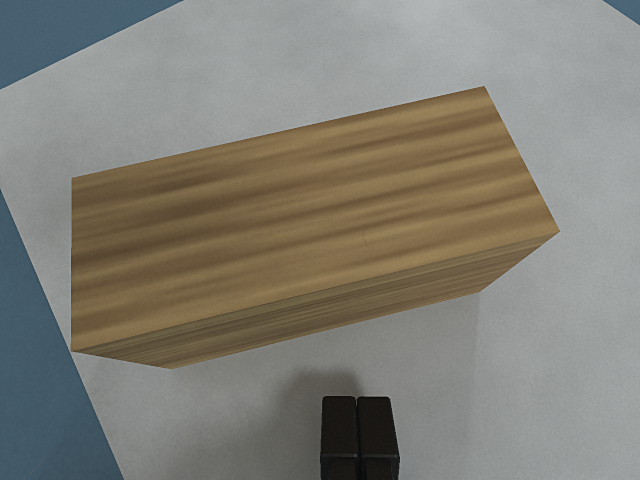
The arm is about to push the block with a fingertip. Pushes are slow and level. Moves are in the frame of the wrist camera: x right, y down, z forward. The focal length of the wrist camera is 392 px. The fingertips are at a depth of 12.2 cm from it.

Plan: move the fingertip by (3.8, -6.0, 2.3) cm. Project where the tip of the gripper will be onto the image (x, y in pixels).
(452, 232)

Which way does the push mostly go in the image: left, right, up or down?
up

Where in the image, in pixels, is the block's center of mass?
(309, 244)

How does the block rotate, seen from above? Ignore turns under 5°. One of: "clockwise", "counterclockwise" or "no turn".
counterclockwise

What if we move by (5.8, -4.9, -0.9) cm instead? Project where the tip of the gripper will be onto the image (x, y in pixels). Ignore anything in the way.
(559, 267)

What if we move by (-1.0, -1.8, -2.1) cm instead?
(323, 390)

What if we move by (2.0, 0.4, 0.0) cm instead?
(418, 435)
